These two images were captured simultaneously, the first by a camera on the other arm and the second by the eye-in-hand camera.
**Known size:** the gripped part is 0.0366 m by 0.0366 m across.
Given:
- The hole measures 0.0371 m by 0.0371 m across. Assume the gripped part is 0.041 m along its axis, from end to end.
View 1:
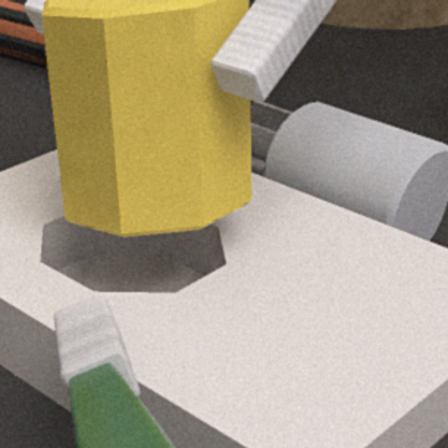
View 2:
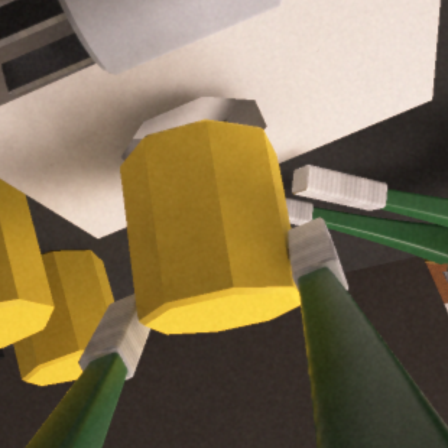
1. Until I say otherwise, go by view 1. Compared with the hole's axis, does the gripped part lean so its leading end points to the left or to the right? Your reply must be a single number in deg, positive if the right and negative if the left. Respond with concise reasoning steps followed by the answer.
Leading end at [155, 202]
30 mm back along its center line: [145, 52]
If it were straight, that would be at [164, 56]
The difference has a component of 19.6 px to the left
At about 5.36 px/mm, that's 19.6 / 5.36 = 3.7 mm
Its back end leans asin(3.7 / 30) = 7° that way, so its leading end points to the right
Final answer: 7
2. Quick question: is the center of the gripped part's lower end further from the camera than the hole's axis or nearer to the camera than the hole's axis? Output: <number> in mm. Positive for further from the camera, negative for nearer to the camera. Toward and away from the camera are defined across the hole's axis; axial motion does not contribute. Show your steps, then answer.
View 1: leading end at [155, 202], hole at [131, 244]
View 2: leading end at [199, 156], hole at [196, 141]
Let g be the gap along the axis, d the offset away from view 1's camera, and s the offset to the right in view 1
s ≈ 4.3 mm
In view 1 it looks 8.7 mm out along the axis: 0.87 g + 0.49 d - 0.01 s = 8.7
In view 2 it looks 3.7 mm out along the axis: 0.88 g - 0.31 d - 0.36 s = 3.7
Solving: g = 7.5 mm, d = 4.5 mm
Final answer: 4.5
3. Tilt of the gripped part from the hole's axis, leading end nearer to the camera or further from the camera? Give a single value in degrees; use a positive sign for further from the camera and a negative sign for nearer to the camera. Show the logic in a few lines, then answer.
If it were straight, the gripped part would be seen about 63° from end-on
It's seen about 70° from end-on
Its back end leans 70 - 63 = 7° further from the camera, so its leading end points nearer to the camera
Final answer: -7
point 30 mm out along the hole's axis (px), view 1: [139, 103]
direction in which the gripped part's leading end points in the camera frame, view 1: [0.12, 0.87, 0.48]
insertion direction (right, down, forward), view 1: [0.01, 0.81, 0.59]
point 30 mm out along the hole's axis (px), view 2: [232, 242]
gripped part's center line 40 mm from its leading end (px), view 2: [223, 309]
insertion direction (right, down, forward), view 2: [-0.33, -0.90, 0.29]
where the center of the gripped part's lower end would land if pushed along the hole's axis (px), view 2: [190, 130]
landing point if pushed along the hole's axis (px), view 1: [152, 234]
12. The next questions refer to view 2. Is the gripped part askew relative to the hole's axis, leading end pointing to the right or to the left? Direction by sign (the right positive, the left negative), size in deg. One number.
10
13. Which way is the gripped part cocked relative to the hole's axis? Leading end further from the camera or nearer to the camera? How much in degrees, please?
nearer, 1°
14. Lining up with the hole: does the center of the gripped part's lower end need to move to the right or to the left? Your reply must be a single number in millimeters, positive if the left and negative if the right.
-0.5
